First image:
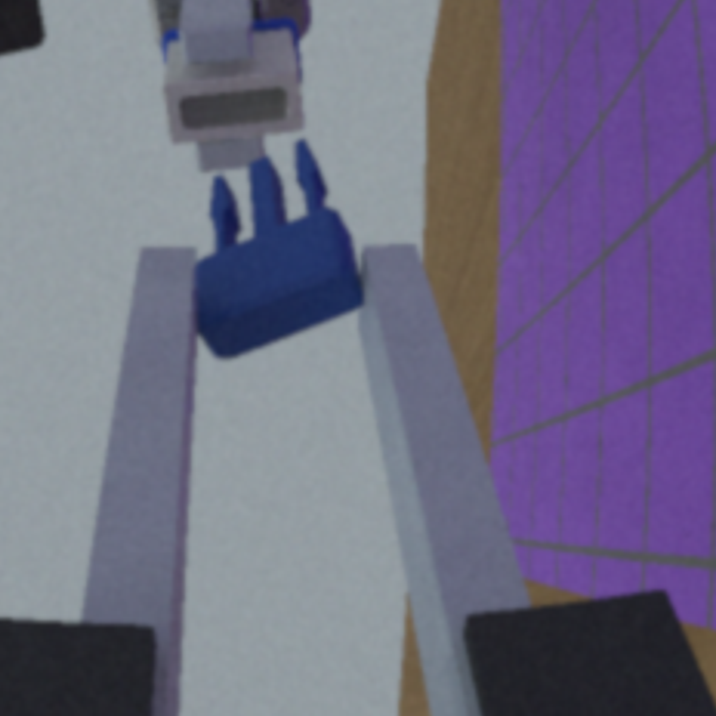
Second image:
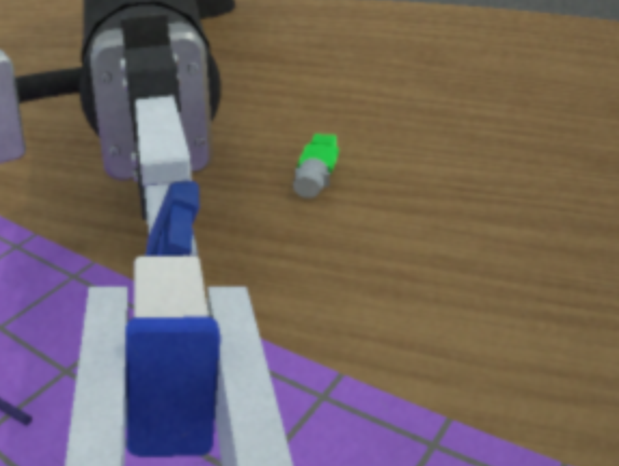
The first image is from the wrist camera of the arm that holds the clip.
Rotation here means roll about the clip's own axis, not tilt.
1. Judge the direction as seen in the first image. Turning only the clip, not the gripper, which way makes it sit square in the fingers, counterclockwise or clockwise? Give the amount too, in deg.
clockwise, 25°

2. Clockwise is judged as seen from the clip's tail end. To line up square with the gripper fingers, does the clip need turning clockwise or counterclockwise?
clockwise

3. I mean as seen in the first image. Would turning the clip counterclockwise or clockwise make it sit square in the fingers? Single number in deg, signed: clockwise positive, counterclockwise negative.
25
